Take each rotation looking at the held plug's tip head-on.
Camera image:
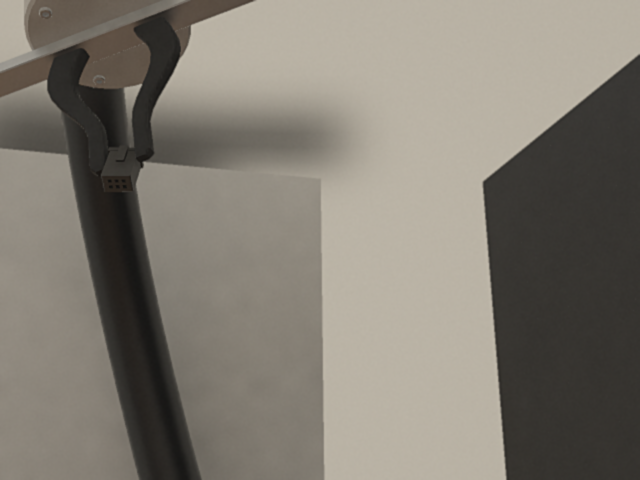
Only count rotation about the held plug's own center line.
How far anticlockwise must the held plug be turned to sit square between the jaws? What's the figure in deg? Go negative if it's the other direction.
+19
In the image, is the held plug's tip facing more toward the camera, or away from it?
Toward
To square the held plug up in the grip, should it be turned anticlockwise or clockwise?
Anticlockwise
